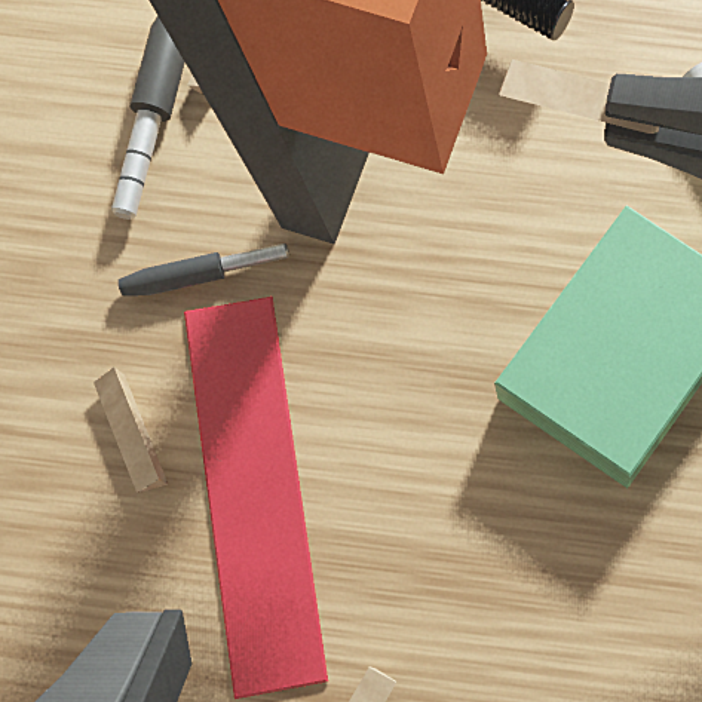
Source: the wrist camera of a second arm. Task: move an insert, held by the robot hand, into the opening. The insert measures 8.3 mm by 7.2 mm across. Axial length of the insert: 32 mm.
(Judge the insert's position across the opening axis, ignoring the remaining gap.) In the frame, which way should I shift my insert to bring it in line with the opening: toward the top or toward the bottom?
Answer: top
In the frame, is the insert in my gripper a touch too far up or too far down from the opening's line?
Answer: down
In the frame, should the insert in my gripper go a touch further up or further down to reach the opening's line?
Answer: up
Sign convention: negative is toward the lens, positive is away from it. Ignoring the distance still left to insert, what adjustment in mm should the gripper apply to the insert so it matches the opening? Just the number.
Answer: -9
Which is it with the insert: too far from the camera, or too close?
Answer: Too far from the camera, 9 mm.
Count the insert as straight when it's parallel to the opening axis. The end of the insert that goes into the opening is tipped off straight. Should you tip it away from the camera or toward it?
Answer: toward
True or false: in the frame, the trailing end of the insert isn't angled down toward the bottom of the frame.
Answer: True
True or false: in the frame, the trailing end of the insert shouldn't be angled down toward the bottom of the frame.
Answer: False
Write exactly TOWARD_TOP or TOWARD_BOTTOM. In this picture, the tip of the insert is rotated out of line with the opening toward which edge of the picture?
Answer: TOWARD_BOTTOM
